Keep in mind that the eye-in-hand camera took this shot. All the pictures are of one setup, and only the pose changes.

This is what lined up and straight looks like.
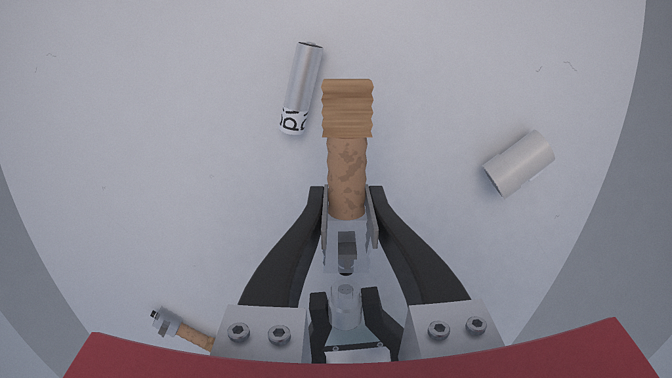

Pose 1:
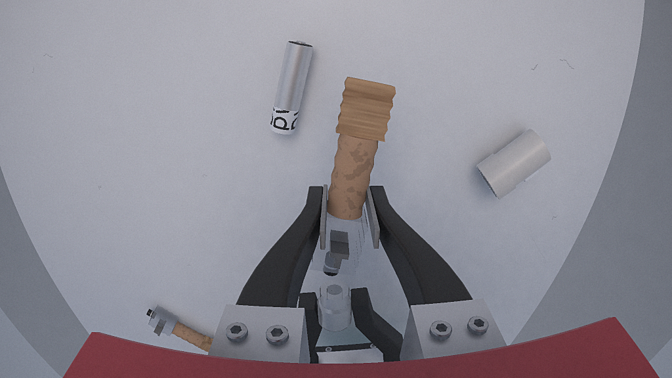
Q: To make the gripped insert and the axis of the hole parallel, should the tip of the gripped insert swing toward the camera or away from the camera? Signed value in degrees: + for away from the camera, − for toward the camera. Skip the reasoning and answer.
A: +1
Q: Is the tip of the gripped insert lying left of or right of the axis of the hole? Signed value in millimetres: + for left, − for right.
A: +2
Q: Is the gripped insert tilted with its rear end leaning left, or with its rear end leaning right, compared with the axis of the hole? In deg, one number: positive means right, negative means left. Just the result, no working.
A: +11
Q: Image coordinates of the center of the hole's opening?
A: (334, 289)

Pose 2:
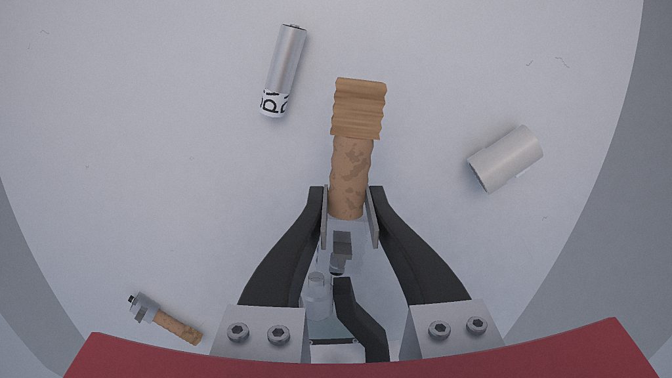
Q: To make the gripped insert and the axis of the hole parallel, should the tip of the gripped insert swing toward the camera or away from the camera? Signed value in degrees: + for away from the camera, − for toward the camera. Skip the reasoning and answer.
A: 0
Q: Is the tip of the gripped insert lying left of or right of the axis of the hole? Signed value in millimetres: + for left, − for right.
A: -10
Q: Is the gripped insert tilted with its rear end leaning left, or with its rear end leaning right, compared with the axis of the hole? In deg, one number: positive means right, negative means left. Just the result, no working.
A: +3
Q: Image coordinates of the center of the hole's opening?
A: (316, 276)

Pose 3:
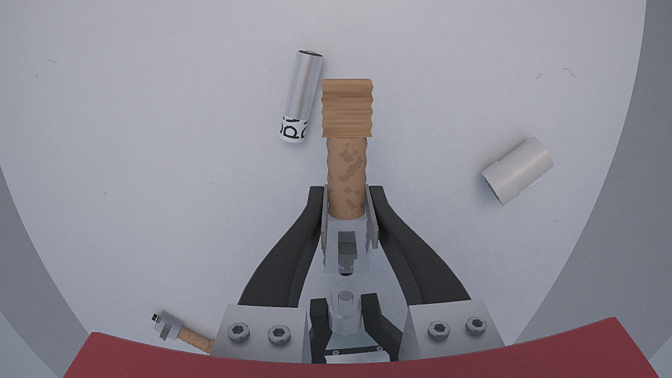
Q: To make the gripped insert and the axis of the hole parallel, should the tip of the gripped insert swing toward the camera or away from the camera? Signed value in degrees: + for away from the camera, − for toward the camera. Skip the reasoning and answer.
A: 0
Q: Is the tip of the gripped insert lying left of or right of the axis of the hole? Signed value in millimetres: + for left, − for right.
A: 0
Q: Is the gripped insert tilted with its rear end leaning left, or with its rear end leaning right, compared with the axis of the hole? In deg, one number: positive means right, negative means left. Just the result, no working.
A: 0
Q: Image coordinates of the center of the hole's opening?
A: (345, 295)

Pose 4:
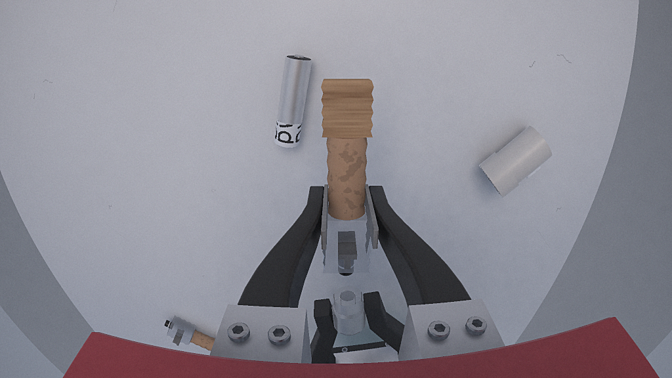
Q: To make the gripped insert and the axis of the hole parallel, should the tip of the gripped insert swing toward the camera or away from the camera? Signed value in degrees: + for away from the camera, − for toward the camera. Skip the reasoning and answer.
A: +1
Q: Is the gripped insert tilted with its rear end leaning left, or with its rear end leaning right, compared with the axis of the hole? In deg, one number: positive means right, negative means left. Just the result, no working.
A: +4
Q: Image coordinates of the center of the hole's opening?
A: (347, 295)

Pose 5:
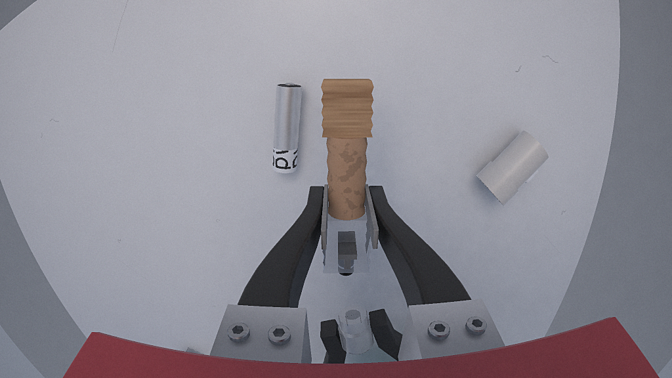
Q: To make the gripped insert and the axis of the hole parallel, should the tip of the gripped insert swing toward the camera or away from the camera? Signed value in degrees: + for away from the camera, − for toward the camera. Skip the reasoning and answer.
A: -5
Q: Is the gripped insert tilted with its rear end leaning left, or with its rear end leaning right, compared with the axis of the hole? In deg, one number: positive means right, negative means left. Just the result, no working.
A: +8
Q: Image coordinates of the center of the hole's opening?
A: (352, 314)

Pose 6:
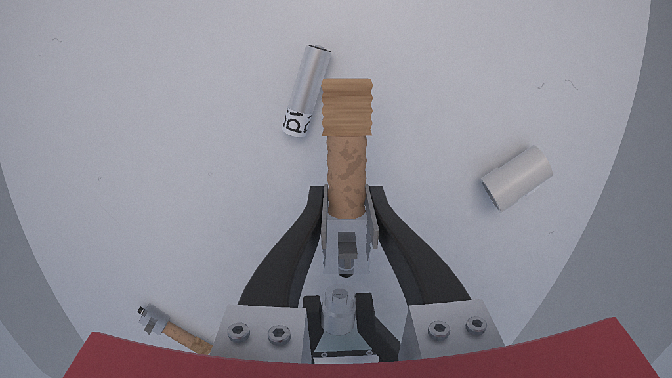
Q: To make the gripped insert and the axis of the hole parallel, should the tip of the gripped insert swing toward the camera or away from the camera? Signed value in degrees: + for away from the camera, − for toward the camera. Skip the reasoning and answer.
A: 0
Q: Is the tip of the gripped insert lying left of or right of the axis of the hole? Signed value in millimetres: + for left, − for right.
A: -2
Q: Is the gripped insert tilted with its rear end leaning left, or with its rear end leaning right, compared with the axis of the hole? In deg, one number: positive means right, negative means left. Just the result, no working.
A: -4
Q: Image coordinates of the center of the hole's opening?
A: (340, 293)

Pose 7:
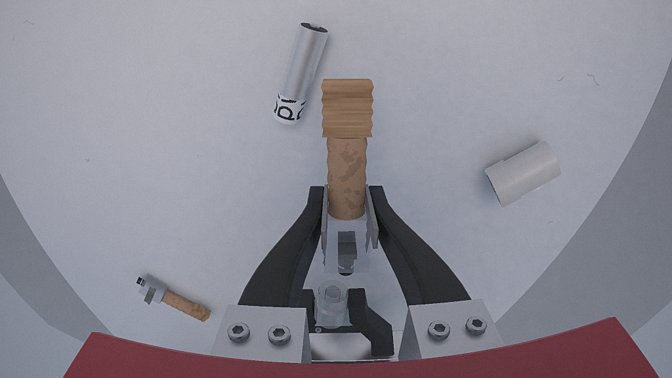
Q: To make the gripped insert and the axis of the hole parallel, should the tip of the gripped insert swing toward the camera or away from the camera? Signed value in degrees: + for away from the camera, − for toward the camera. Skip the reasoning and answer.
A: +9
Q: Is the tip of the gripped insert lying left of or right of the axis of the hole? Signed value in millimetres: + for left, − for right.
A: -5
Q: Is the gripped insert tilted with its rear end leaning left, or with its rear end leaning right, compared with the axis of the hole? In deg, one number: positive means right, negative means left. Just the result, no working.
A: -6
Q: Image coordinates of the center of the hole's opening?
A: (333, 291)
